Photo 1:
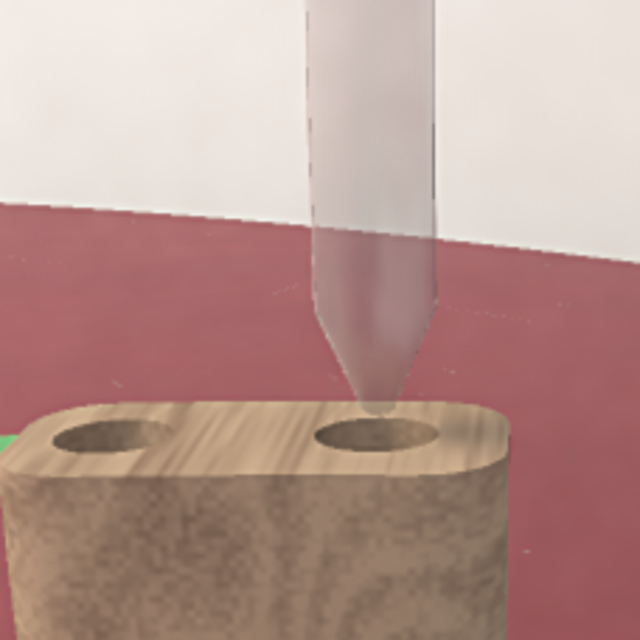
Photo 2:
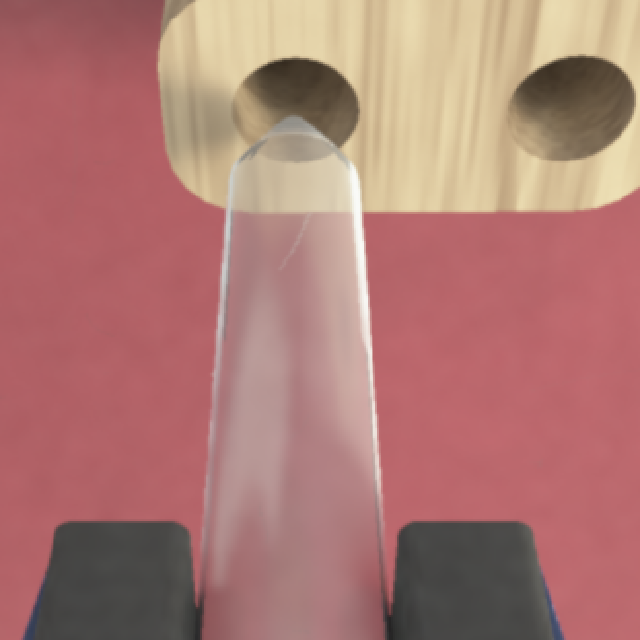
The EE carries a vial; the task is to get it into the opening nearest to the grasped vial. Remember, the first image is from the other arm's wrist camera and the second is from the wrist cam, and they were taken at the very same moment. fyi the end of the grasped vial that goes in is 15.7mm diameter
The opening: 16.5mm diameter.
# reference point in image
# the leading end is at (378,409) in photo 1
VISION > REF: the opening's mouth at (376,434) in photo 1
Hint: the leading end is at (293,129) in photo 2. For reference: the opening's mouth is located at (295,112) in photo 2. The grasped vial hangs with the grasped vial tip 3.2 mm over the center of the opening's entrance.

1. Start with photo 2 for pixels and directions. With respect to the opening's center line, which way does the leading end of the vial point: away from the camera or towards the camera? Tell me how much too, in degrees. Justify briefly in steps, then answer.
If it were straight, the vial would be seen about 37° from end-on
It's seen about 31° from end-on
Its back end leans 37 - 31 = 6° towards the camera, so its leading end points away from the camera
=> Away, 6°
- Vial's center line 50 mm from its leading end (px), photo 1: (369,28)
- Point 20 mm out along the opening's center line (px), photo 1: (374,284)
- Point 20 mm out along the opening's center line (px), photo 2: (295,213)
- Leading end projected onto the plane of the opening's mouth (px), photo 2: (293,114)
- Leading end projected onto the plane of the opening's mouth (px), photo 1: (378,433)
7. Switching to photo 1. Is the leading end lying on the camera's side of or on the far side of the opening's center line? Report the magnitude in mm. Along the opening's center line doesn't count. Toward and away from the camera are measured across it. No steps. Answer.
Far side, 0.3 mm
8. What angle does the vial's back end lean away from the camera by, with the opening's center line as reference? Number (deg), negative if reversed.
-6
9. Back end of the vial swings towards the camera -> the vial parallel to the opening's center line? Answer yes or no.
No
